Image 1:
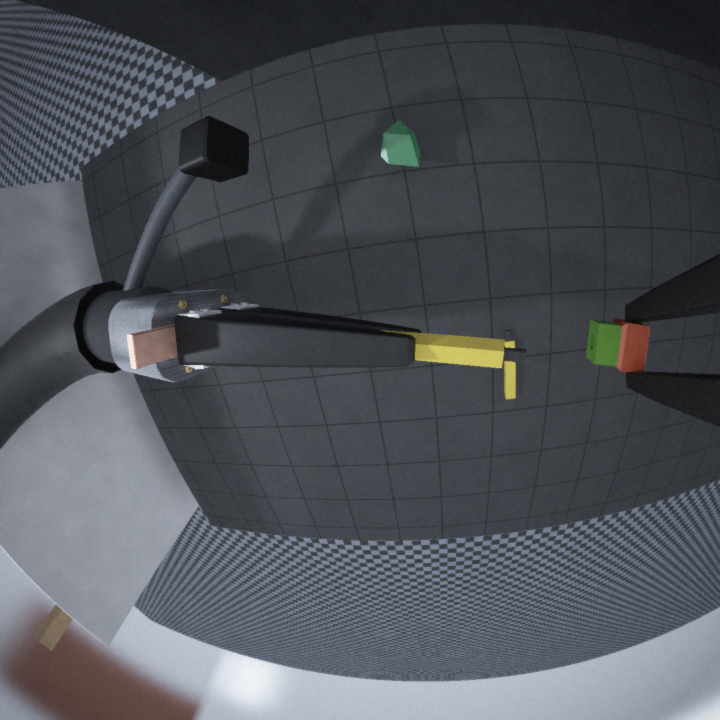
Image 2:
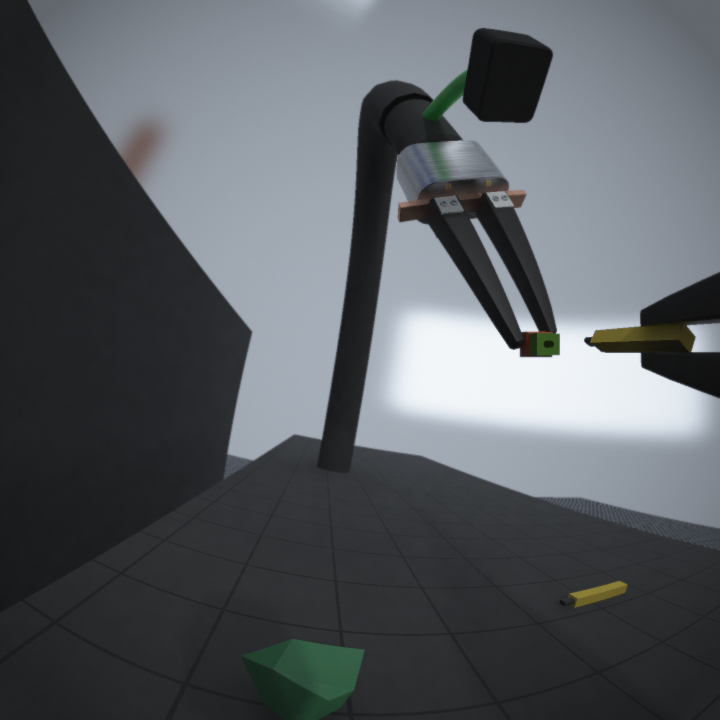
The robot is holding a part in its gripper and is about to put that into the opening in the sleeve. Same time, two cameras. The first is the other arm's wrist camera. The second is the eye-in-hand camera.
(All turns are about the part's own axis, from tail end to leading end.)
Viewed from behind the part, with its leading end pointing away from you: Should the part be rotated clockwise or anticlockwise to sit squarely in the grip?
anticlockwise

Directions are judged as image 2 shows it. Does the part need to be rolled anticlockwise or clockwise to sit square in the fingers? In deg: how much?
31° anticlockwise

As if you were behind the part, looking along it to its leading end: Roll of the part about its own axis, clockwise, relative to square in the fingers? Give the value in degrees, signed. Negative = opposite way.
31

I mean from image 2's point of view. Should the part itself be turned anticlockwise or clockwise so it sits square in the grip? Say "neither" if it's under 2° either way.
anticlockwise
